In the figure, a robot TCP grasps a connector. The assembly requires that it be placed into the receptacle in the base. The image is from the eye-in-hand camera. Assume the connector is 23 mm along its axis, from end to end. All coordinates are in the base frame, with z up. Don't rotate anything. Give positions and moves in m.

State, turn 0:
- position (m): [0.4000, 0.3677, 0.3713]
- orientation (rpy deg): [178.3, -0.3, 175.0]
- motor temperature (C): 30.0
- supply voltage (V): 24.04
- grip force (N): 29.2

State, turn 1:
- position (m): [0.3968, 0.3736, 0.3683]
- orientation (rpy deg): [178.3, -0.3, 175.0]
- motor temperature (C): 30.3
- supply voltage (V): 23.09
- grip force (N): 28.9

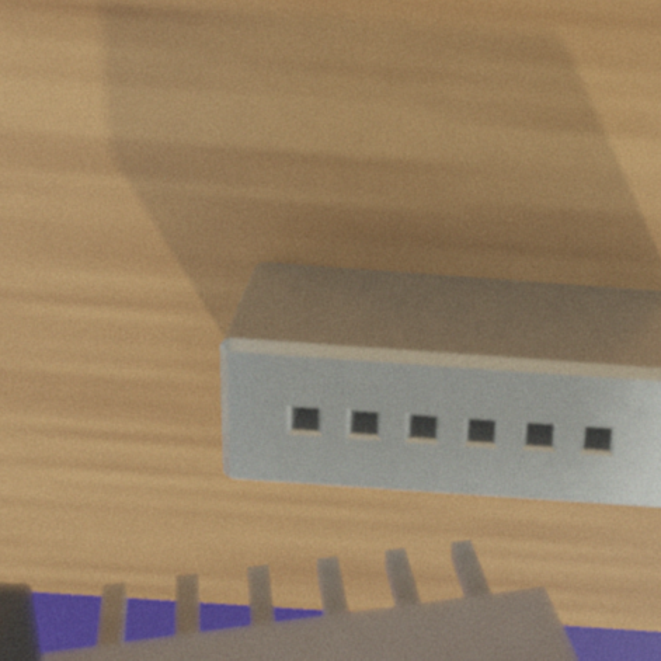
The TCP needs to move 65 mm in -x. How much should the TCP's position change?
[-0.0650, 0.0000, 0.0000]
